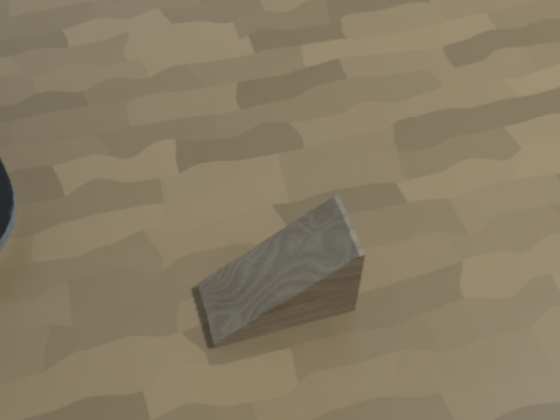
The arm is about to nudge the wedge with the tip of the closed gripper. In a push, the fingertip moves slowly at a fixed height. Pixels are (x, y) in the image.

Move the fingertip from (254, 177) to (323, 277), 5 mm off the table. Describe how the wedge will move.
It slides, and turns clockwise by about 40° (seen from above).

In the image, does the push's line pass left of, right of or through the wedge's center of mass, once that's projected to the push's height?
Right of it

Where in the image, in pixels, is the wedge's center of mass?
(296, 275)

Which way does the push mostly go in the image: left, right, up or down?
down
